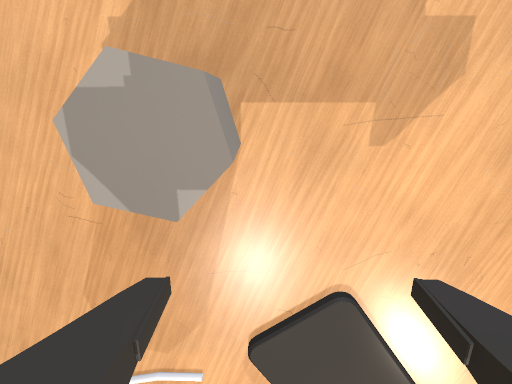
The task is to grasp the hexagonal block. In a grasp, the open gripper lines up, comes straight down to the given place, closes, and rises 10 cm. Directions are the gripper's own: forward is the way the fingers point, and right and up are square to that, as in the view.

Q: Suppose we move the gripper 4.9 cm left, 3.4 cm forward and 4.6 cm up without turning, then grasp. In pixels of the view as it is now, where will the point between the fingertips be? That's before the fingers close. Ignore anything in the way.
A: (159, 129)

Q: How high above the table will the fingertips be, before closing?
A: 2.6 cm

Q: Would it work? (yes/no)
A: yes
